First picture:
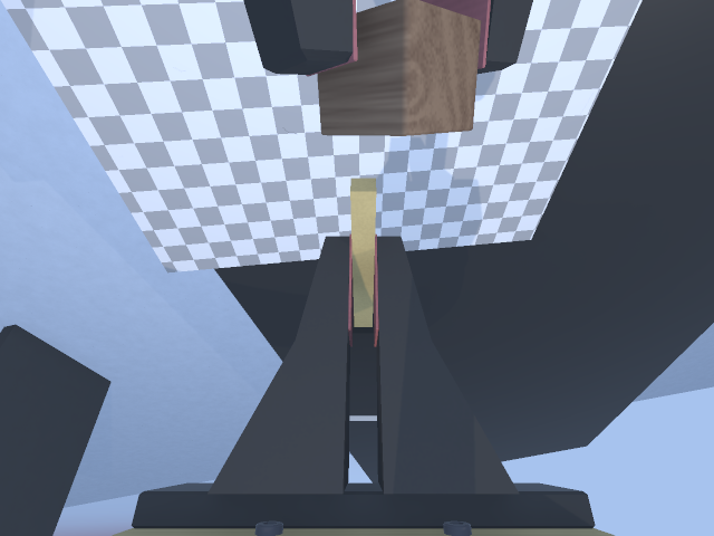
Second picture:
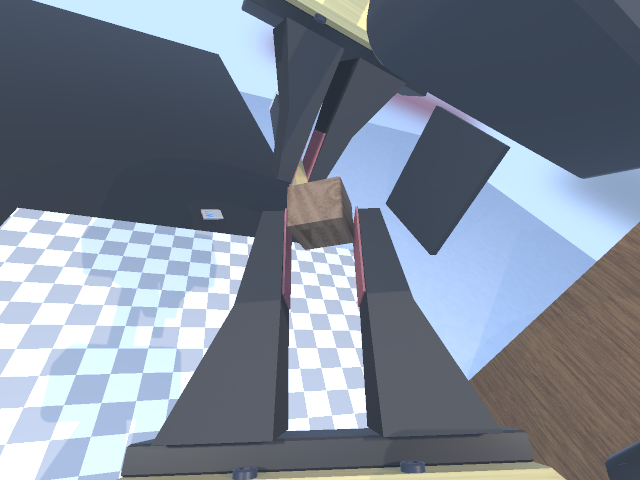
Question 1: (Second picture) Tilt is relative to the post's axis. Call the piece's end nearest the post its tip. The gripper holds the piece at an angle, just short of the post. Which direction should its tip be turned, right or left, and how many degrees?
Left, 11 degrees

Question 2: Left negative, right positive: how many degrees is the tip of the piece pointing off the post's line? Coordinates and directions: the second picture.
11°

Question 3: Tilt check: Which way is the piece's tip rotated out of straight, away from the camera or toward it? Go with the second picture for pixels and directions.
The tip is rotated 19° toward the camera.

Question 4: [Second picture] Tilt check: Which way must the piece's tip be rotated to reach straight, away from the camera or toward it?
The tip must be rotated 19° away from the camera.

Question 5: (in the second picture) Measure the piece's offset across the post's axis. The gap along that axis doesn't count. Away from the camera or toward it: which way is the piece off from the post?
toward

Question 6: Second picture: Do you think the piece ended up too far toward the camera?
Yes

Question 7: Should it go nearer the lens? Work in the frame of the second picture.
No

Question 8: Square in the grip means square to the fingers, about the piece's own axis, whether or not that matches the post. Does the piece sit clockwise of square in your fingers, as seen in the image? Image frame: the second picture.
No

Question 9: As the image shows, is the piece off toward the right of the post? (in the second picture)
Yes

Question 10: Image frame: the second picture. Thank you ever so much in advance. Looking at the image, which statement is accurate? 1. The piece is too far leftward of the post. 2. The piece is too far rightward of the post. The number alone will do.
2
